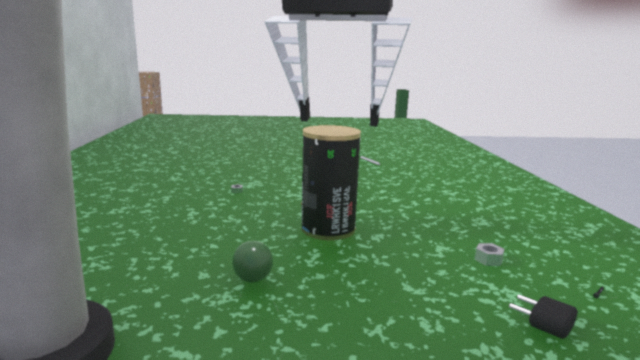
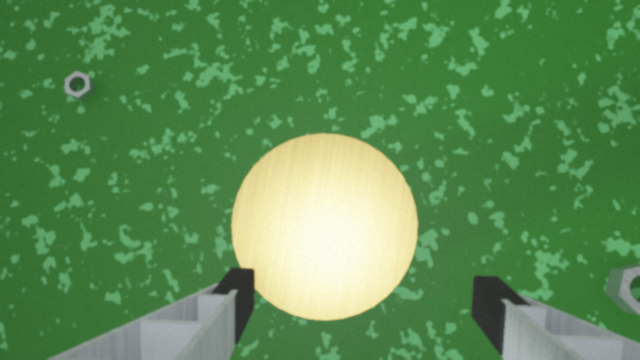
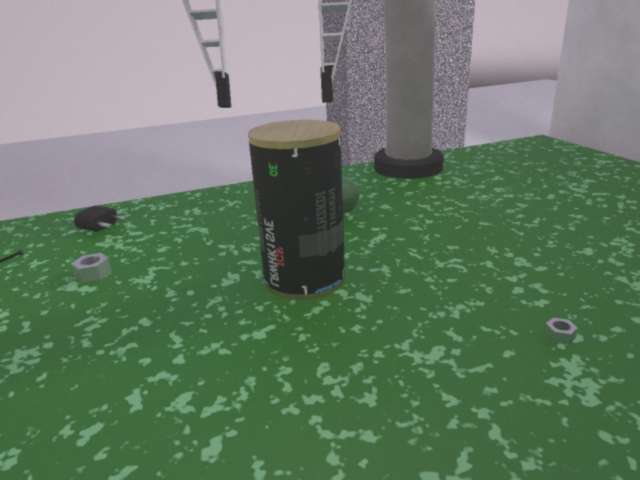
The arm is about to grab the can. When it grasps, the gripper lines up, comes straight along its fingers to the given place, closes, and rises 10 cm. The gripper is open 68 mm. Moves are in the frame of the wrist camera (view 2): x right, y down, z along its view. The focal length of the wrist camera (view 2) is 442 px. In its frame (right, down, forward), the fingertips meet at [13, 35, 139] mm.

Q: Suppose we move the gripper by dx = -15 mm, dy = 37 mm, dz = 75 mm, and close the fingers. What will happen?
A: The fingers miss it, and close on air.

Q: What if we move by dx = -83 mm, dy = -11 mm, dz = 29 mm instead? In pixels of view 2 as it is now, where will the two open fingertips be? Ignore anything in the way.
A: [48, 241] and [224, 246]

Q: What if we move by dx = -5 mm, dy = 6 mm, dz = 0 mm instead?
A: [238, 308] and [455, 316]
